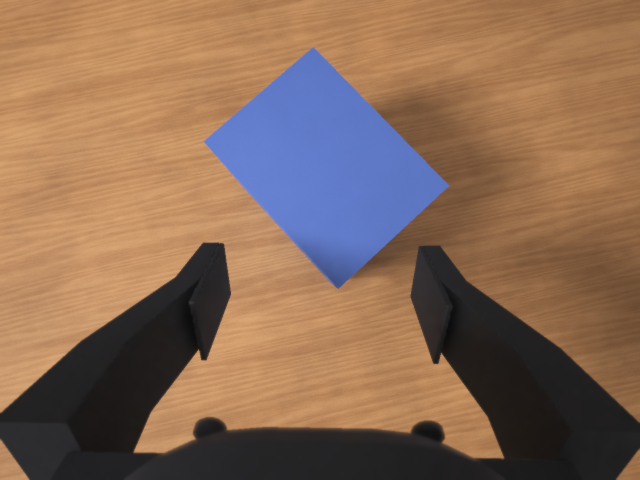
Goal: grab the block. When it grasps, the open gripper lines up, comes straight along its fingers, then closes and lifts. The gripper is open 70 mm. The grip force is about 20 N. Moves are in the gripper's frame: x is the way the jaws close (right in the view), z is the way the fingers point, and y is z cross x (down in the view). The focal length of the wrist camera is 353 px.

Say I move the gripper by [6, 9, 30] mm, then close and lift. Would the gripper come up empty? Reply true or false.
true

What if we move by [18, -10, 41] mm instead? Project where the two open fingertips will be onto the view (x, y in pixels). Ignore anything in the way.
[285, 202] and [436, 204]

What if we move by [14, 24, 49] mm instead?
[282, 256] and [413, 258]
